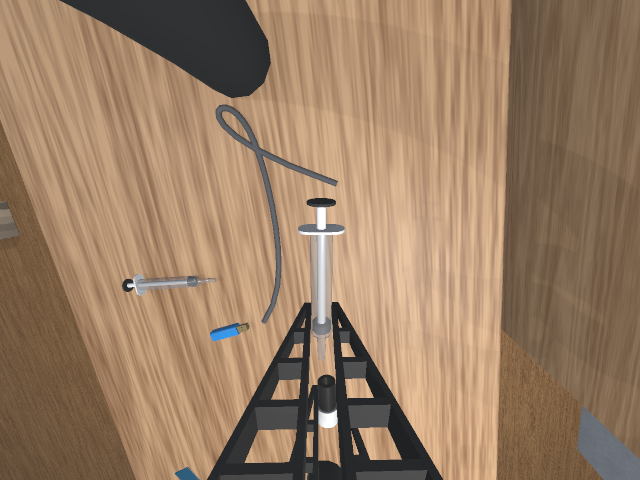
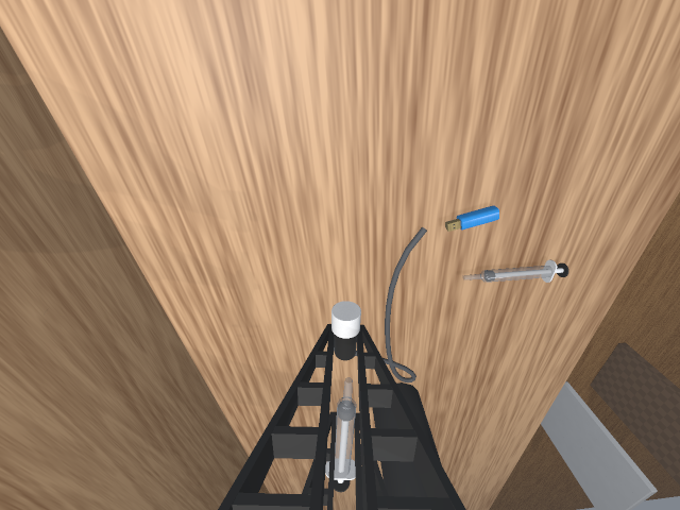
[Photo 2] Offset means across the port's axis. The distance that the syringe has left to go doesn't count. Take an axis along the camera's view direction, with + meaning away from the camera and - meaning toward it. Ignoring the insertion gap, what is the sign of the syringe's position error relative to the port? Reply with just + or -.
-
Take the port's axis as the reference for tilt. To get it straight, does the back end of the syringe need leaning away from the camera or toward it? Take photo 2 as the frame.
Away from the camera
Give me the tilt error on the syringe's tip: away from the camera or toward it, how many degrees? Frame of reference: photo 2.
Away from the camera, 8°
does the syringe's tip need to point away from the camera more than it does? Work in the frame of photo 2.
no
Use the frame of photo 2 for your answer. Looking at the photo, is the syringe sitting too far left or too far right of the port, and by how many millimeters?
Too far right, 3.0 mm
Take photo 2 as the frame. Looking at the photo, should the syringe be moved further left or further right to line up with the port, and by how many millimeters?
Further left, 3.0 mm
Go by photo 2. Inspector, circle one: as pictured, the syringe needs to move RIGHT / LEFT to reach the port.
Left
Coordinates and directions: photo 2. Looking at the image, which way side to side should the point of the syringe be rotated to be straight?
Left
